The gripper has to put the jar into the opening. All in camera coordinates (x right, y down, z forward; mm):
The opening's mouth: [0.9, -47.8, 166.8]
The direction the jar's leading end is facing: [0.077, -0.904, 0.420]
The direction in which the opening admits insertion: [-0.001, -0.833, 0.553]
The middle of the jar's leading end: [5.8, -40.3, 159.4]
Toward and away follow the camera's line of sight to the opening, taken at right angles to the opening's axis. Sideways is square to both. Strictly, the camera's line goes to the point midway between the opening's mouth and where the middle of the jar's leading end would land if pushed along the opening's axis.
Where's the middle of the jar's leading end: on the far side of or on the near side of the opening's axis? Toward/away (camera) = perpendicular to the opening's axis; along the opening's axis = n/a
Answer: near side

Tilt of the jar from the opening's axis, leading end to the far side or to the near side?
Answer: near side

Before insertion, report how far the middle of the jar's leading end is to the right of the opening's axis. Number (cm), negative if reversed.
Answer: 0.50

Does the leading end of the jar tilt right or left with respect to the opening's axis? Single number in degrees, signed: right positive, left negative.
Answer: 5
